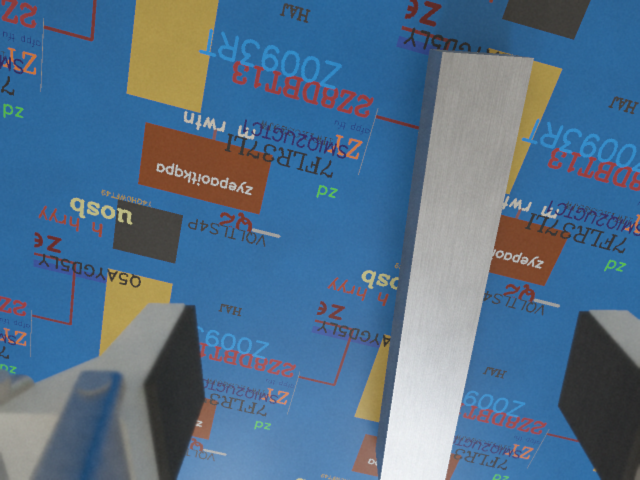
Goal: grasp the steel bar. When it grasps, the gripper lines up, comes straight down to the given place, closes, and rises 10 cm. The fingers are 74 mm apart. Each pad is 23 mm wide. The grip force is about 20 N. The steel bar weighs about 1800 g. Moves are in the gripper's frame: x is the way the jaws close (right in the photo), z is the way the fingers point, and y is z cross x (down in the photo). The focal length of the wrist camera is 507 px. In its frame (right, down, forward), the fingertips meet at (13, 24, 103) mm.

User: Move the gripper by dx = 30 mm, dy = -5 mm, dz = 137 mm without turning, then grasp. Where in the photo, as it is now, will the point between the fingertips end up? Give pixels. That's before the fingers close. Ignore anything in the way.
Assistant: (425, 165)

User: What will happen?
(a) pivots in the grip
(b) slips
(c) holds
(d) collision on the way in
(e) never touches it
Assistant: a
